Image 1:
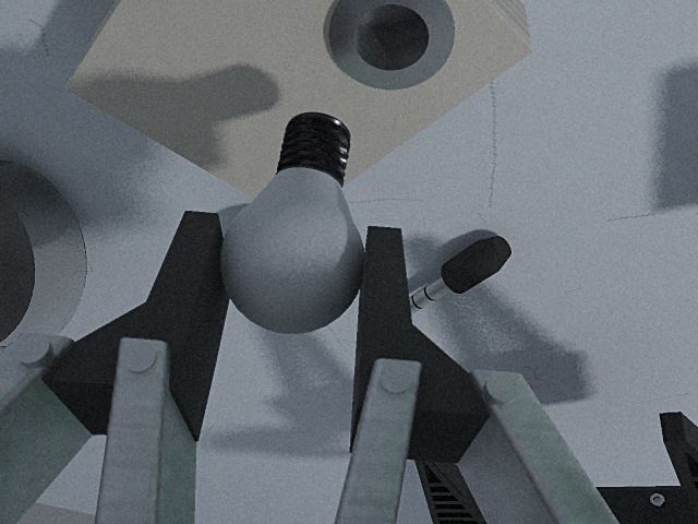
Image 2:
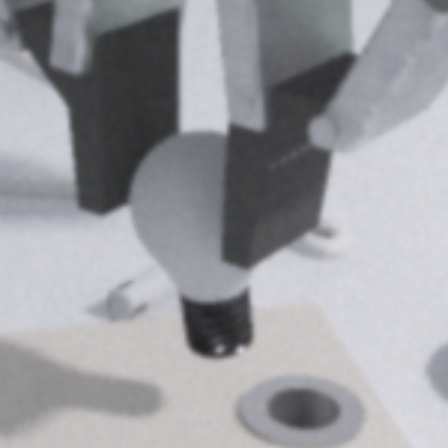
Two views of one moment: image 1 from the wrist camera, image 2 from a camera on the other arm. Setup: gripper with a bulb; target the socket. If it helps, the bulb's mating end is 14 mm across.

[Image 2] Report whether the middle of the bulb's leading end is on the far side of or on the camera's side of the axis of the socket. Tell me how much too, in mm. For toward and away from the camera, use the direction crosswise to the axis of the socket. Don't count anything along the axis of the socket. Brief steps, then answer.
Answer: Image 2: leading end at (220, 340), socket at (303, 408)
Image 1: leading end at (318, 132), socket at (391, 39)
Let g be the gap along the axis, d the offset away from image 2's camera, and s the offset to the right in image 2
s ≈ -17.6 mm
In image 2 it looks 11.9 mm out along the axis: 0.83 g + 0.55 d + 0.02 s = 11.9
In image 1 it looks 18.4 mm out along the axis: 0.57 g - 0.73 d - 0.38 s = 18.4
Solving: g = 16.7 mm, d = -3.0 mm
=> Camera's side, 3.0 mm

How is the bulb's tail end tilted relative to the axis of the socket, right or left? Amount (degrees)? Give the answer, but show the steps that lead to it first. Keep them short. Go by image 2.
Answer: Leading end at (220, 340)
30 mm back along its center line: (203, 206)
If it were straight, that would be at (226, 199)
The difference has a component of 21.7 px left
At about 5.47 px/mm, that's 21.7 / 5.47 = 4.0 mm
Its tail end leans asin(4.0 / 30) = 8° that way, so its leading end points right
=> Left, 8°

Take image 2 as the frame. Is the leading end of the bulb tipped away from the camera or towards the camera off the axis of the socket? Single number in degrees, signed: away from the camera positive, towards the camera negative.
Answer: 5
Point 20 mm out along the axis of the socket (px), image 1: (388, 103)
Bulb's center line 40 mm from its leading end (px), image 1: (283, 309)
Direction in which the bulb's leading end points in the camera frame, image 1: [0.13, -0.89, 0.44]
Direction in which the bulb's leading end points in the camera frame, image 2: [0.07, 0.76, 0.65]
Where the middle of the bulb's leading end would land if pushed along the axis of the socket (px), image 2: (217, 410)
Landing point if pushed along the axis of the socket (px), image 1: (325, 80)
